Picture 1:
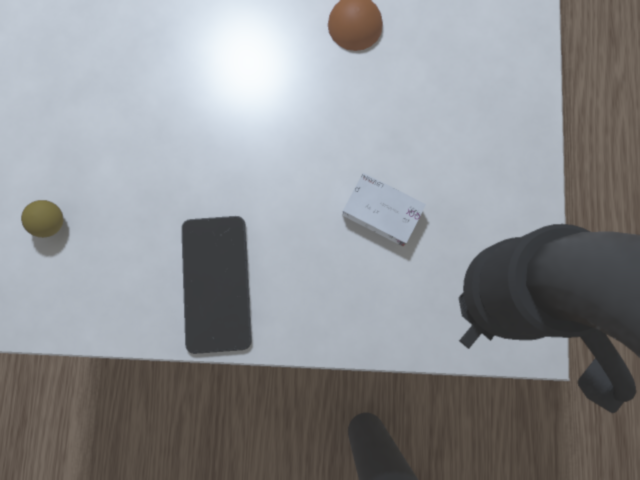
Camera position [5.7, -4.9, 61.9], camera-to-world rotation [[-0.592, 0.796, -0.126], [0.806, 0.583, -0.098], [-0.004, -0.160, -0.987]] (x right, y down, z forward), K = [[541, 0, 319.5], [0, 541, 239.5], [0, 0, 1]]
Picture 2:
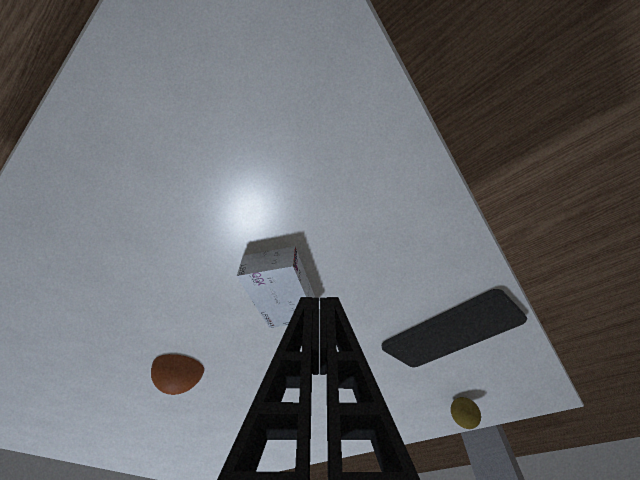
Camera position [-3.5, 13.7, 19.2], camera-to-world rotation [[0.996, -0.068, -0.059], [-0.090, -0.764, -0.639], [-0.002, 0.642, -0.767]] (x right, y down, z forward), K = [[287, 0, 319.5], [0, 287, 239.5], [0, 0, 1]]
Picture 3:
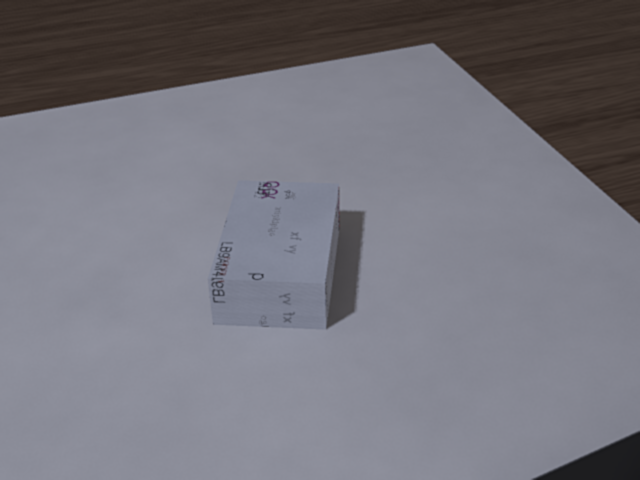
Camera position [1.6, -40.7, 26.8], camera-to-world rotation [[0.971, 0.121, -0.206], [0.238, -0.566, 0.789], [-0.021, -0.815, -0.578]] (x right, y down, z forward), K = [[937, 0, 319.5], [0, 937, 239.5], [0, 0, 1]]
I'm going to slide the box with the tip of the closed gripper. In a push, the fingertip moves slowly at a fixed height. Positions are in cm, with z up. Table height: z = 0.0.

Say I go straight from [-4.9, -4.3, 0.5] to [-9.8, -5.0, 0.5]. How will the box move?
It slides, and turns counterclockwise by about 40° (seen from above).
